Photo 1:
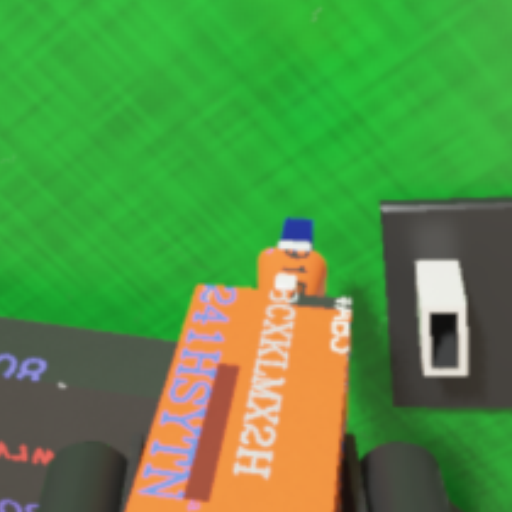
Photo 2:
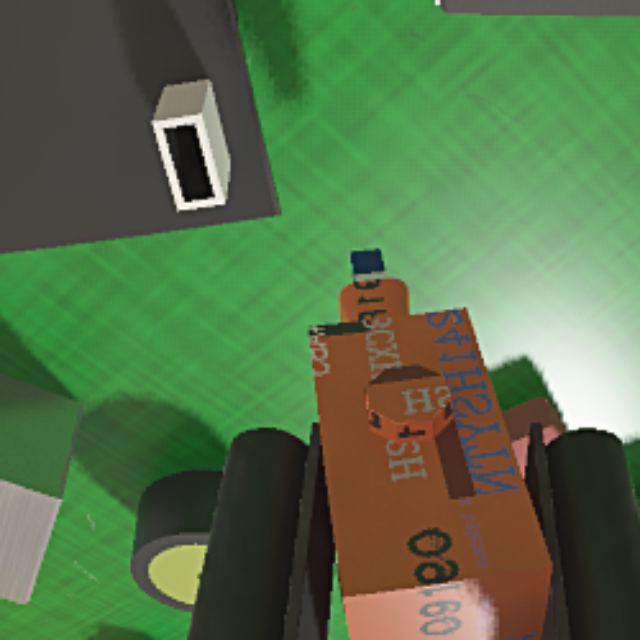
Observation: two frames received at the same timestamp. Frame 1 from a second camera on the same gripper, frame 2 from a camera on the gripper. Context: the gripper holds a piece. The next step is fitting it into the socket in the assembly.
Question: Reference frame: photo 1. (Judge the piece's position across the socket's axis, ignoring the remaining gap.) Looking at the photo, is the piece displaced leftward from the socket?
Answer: Yes
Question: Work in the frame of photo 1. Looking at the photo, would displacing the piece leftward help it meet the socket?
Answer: No
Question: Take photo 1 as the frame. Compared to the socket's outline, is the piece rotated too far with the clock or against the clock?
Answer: with
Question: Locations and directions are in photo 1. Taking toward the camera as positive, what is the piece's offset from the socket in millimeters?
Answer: 22.8 mm
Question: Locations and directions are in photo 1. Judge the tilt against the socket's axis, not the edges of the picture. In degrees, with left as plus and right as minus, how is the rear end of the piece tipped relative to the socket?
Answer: +2°
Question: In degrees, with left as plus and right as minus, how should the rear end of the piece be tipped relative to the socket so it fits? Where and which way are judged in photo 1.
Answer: -2°
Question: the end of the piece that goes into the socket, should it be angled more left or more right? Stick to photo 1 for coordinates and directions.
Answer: left
